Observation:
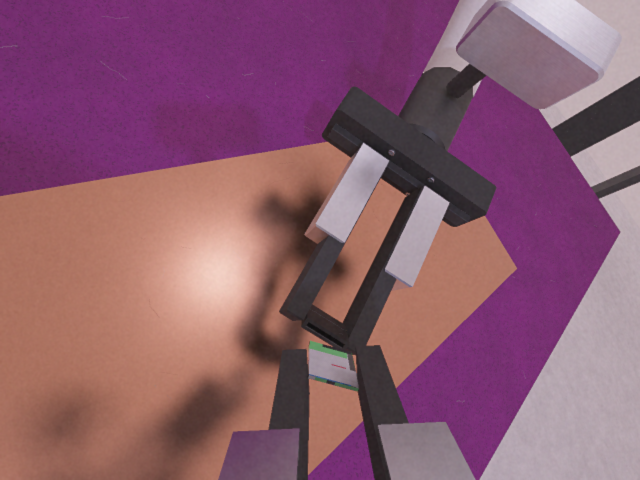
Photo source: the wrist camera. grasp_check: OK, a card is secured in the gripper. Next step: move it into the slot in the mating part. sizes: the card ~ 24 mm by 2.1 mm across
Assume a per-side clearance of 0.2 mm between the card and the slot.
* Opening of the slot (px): (325,335)
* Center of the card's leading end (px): (330,347)
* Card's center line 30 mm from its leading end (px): (333,380)
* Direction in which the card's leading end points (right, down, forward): [0.01, -0.19, 0.98]
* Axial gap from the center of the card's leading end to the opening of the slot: 6 mm
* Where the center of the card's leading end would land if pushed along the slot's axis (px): (329,342)
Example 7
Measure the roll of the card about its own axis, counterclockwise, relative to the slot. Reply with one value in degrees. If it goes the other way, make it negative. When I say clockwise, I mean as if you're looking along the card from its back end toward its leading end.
17
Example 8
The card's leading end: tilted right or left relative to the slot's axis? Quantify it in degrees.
0°
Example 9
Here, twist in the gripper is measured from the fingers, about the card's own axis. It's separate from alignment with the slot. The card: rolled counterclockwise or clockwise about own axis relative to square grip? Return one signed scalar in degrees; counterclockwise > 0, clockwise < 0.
-20
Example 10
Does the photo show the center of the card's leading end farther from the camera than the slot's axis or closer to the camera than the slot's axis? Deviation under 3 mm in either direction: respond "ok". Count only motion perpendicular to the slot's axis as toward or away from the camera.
Farther
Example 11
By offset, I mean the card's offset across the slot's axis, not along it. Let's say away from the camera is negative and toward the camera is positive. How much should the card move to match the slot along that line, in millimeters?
+4 mm
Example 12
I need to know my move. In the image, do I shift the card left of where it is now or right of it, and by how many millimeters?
Left of it, 2 mm
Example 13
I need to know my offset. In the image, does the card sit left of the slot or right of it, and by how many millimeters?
Right of it, 2 mm
